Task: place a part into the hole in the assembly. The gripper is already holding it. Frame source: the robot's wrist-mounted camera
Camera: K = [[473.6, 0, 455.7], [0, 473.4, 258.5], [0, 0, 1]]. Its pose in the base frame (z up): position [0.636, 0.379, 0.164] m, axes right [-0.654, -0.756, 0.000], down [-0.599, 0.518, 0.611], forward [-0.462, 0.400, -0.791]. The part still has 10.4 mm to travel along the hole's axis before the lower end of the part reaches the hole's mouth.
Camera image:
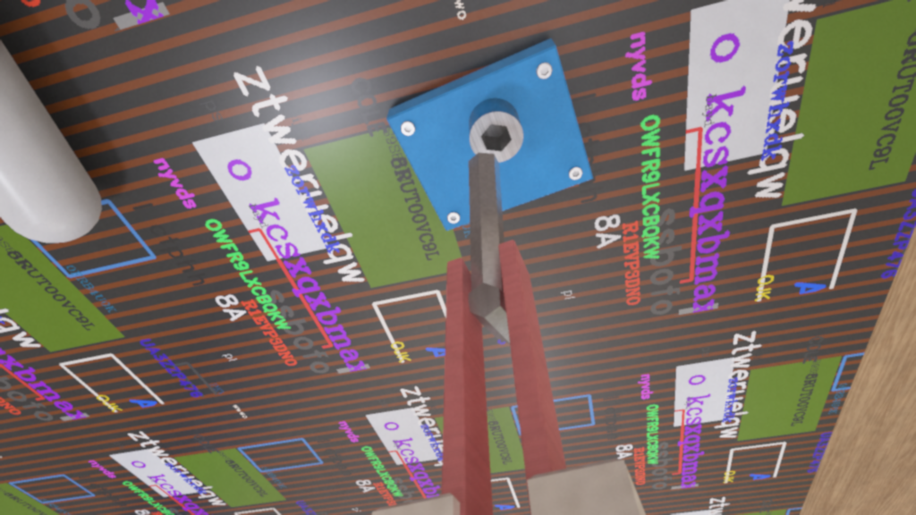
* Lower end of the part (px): [483, 160]
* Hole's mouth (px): [496, 138]
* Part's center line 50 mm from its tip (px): [490, 314]
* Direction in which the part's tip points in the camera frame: [-0.01, -0.87, 0.49]
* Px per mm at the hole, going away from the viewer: 3.0
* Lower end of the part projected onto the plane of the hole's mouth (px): [482, 146]
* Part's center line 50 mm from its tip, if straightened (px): [494, 262]

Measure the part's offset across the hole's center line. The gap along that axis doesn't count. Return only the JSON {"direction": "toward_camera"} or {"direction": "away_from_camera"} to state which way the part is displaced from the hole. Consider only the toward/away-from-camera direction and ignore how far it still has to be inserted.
{"direction": "away_from_camera"}

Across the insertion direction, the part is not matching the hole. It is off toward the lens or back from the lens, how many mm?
Back from the lens, 2 mm.

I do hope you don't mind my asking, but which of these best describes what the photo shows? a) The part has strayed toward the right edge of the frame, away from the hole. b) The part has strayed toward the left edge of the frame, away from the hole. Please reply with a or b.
b

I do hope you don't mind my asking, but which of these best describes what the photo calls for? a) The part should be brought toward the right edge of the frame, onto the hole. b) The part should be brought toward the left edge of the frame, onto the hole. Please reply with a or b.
a

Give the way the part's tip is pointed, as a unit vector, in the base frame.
[0.30, -0.25, -0.92]

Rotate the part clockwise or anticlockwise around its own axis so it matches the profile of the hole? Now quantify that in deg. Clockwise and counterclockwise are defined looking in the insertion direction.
0°

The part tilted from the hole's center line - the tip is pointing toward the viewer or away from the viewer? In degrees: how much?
Toward, 23°

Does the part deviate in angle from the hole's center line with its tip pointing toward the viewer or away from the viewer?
Toward
